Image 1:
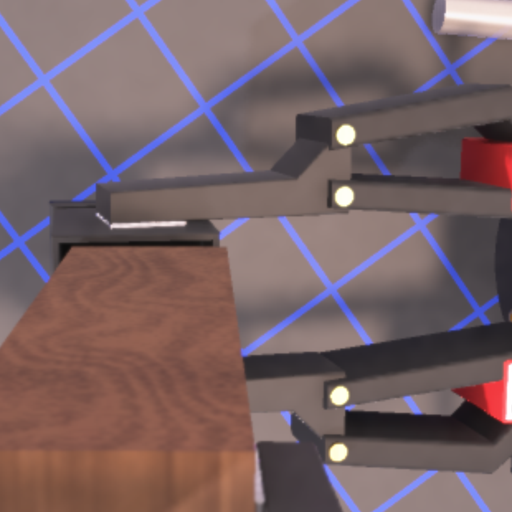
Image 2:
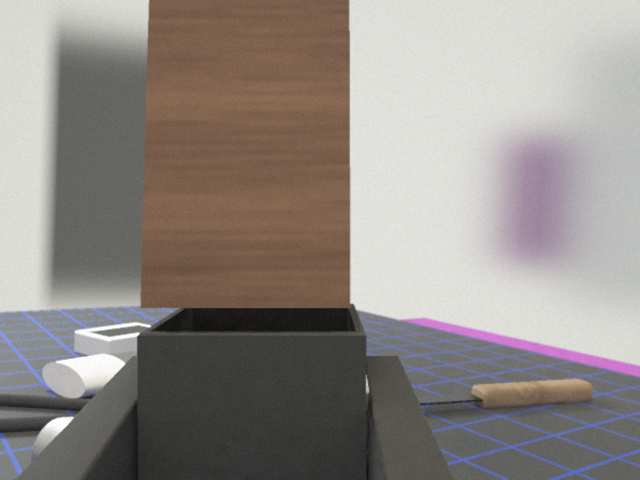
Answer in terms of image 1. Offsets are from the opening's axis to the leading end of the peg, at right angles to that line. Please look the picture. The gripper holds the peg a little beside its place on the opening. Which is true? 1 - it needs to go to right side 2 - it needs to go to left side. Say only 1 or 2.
2

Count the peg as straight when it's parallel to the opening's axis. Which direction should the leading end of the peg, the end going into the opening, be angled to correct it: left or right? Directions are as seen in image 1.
left

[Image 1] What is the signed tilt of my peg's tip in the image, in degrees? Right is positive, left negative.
7°

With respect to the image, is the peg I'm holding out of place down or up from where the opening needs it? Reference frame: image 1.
down

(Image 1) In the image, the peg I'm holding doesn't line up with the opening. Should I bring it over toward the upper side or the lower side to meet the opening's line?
upper
